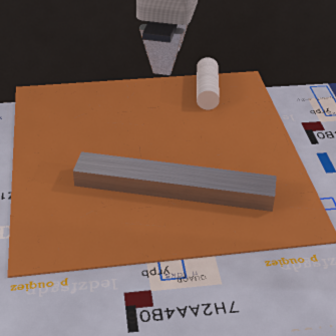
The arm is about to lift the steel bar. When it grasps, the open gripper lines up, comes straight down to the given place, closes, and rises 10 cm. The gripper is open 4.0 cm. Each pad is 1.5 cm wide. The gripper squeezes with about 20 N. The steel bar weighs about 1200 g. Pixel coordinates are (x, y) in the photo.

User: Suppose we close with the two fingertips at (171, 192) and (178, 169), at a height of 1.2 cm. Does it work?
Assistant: Yes.
